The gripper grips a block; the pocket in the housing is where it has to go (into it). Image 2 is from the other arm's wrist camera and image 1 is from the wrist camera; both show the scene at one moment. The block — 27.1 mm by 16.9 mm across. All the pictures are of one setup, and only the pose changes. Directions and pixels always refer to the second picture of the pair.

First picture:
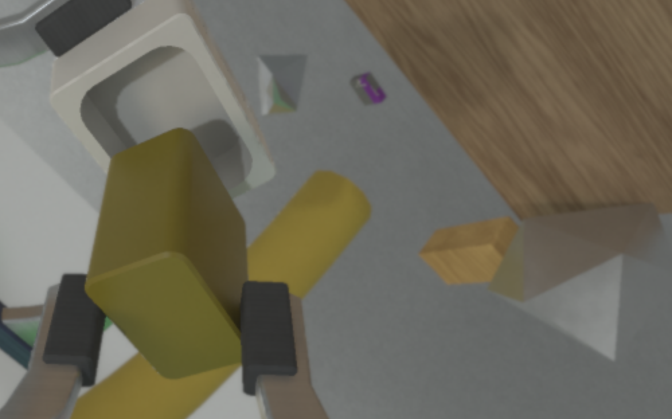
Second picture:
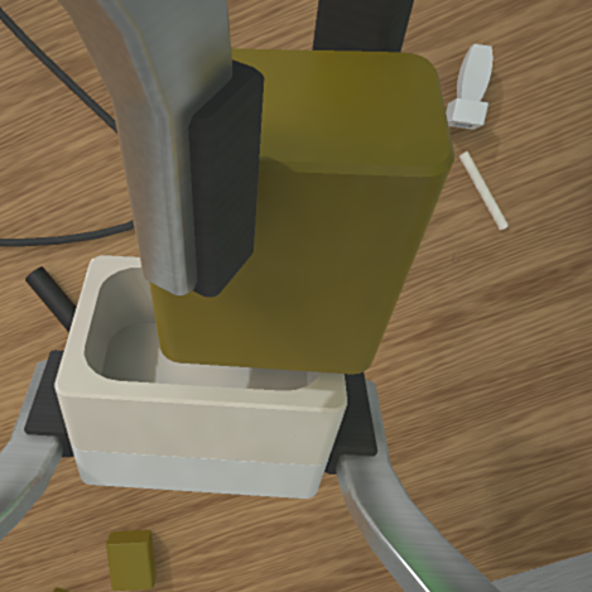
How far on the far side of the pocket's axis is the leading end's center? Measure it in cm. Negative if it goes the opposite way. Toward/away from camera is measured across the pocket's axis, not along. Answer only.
-0.29
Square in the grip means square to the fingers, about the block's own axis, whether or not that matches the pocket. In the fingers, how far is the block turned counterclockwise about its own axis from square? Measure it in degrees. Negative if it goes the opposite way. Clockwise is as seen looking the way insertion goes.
29
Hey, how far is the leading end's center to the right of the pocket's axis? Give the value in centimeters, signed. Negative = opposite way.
0.83
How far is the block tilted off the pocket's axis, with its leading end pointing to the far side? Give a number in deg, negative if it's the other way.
9
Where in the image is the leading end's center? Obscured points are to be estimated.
x=266, y=316

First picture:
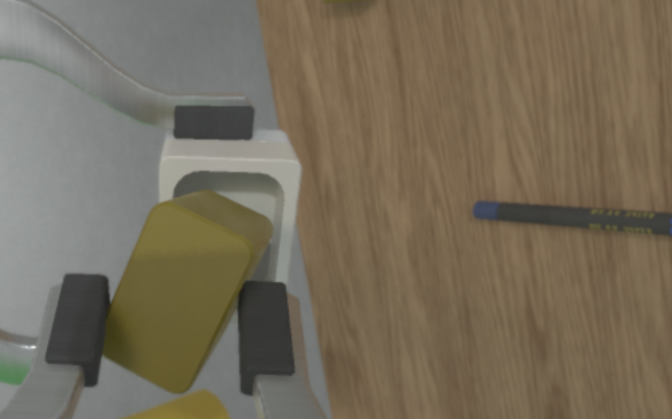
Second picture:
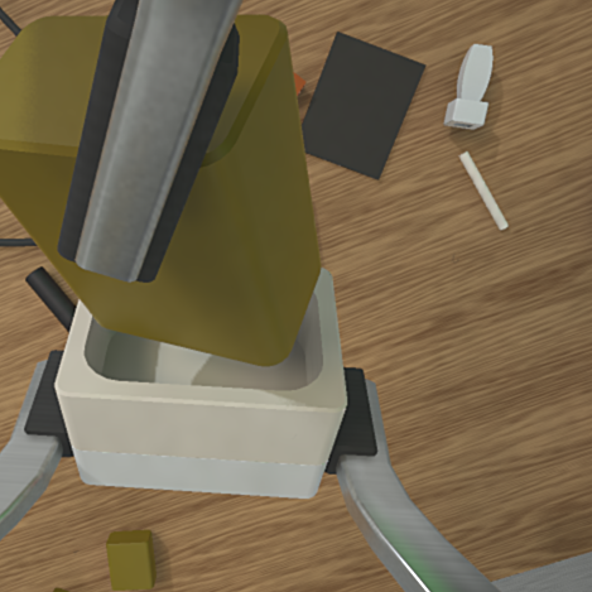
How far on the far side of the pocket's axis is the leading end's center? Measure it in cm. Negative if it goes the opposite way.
-0.33
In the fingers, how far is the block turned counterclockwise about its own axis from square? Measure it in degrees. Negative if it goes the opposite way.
-22
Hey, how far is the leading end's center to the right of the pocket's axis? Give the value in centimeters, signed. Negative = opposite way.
-0.02
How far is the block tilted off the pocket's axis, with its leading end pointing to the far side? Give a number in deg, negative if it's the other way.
12
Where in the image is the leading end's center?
x=205, y=292

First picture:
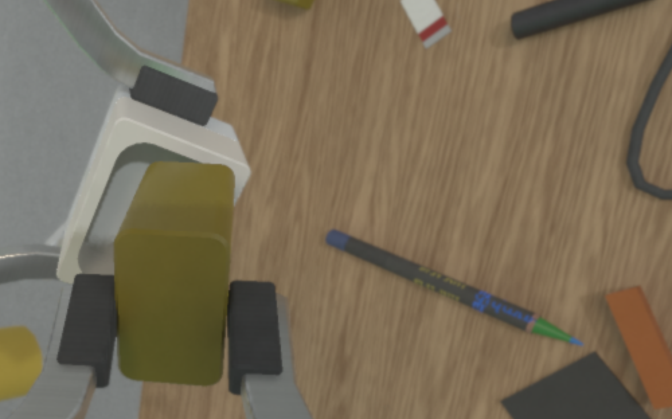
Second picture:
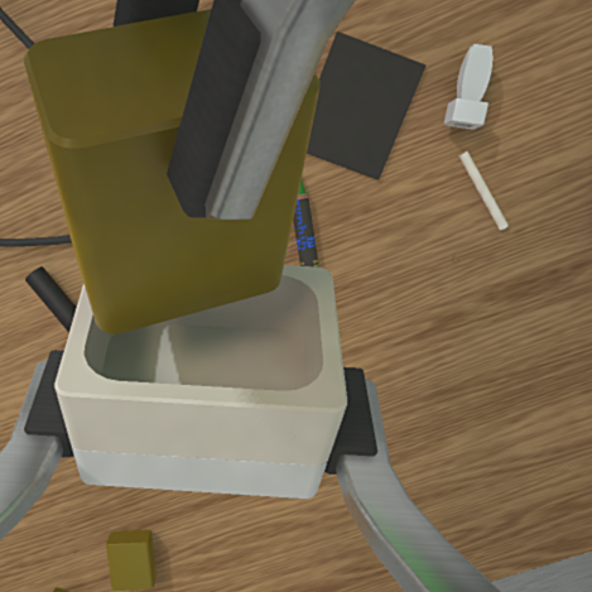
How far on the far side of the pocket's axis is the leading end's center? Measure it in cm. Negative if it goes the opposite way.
0.66
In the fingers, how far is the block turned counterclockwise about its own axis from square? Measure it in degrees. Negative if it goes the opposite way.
1
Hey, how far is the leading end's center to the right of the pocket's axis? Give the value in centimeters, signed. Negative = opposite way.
-0.40
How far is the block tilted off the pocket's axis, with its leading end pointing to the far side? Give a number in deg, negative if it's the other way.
10
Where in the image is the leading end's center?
x=178, y=269

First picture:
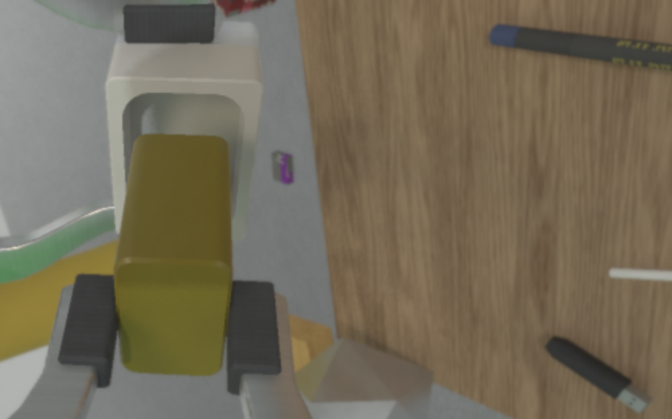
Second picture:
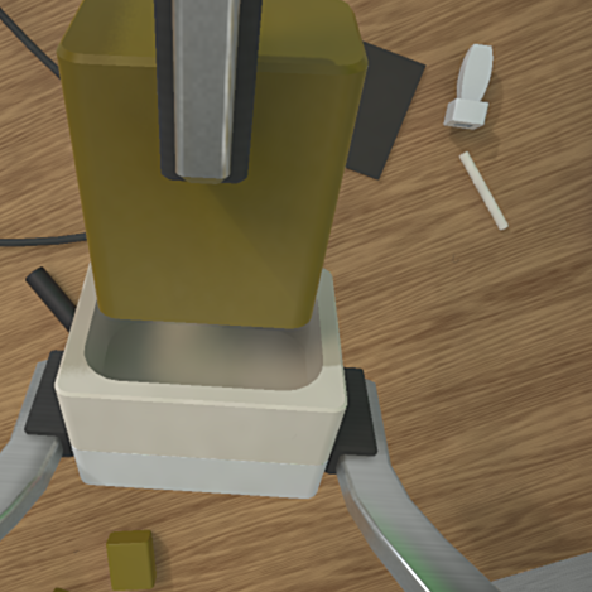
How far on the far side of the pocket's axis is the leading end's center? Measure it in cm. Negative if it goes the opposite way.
0.00
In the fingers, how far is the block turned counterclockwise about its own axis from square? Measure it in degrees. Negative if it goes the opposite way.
0
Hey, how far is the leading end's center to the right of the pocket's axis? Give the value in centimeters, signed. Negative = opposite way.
0.00
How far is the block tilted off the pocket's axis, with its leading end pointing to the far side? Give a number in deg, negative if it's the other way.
0
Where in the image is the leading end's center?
x=207, y=280

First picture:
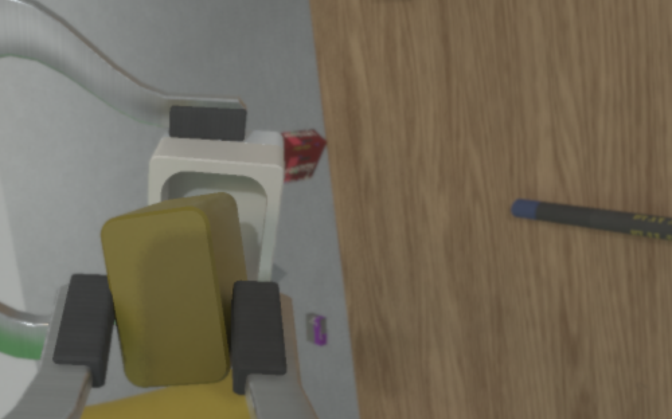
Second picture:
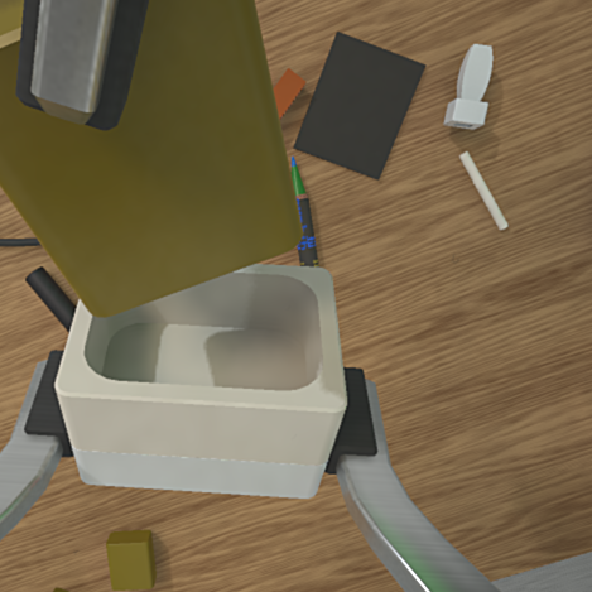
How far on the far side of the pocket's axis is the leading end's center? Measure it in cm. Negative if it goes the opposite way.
-0.01
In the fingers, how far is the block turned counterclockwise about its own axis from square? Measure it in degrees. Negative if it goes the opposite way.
11
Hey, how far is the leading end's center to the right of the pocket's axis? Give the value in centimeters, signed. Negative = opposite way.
-0.28
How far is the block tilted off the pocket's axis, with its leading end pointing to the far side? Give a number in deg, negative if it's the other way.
5
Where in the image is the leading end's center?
x=185, y=241

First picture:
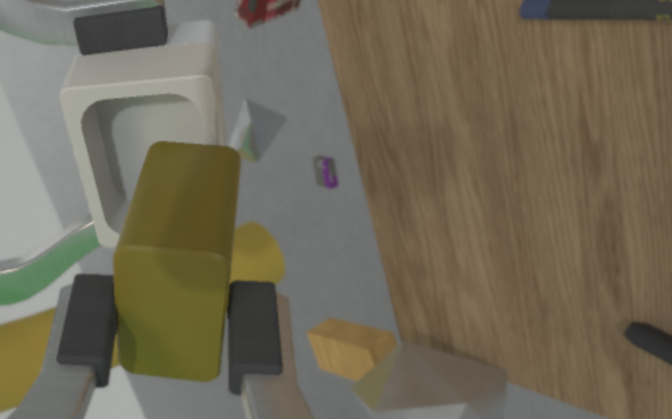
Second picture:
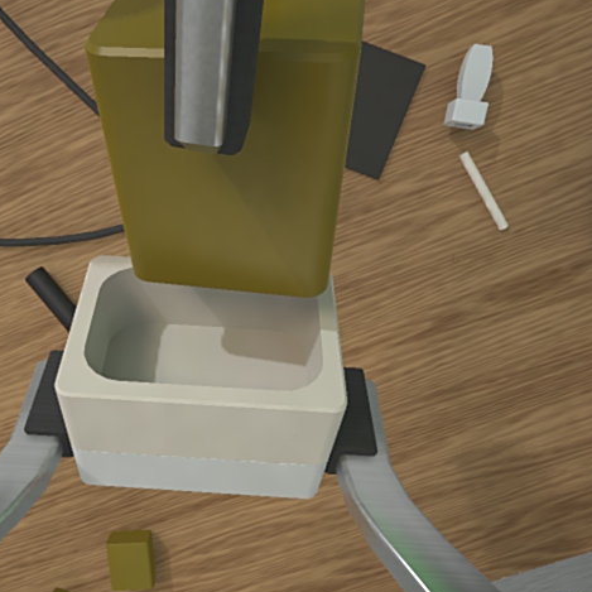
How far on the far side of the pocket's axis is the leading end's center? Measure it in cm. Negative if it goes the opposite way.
0.82
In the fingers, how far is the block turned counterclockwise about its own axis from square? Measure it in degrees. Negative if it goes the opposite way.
0
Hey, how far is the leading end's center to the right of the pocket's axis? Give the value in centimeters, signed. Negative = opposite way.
0.37
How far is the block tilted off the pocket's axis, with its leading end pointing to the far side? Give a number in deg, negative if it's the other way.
3
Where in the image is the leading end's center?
x=235, y=250
